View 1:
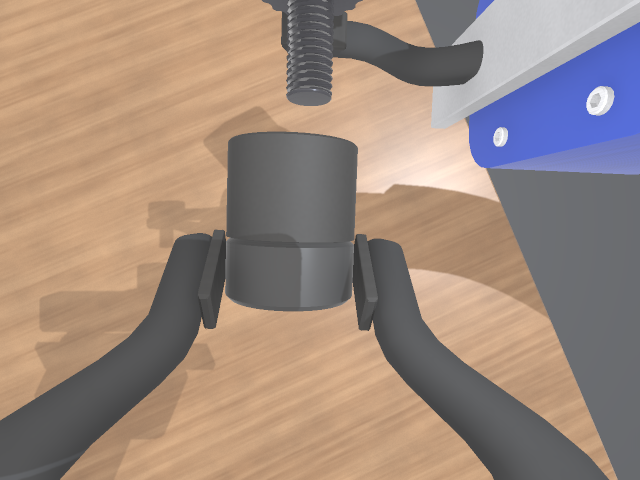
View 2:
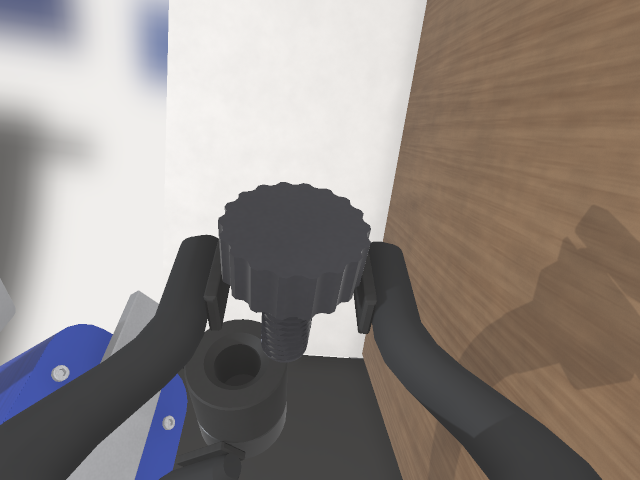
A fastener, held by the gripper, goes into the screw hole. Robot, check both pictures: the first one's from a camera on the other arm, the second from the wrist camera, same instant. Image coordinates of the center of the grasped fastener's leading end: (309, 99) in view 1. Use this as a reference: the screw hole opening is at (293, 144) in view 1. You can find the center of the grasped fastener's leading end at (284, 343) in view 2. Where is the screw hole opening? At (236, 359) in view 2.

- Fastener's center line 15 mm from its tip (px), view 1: (310, 27)
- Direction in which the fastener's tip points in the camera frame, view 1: [-0.02, 1.00, 0.02]
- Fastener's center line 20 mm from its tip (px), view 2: (290, 277)
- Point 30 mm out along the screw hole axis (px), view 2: (225, 269)
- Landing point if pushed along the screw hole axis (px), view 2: (283, 371)
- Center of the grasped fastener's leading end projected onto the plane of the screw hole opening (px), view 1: (307, 154)
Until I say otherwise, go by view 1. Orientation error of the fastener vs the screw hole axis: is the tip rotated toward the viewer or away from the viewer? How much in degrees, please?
Toward, 2.6°
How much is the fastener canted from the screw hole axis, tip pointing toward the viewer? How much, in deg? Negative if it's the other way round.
2.6
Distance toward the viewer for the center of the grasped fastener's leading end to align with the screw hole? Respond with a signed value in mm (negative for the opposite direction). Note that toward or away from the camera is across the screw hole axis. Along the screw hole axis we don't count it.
11.1
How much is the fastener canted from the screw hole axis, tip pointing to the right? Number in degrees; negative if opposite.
0.8
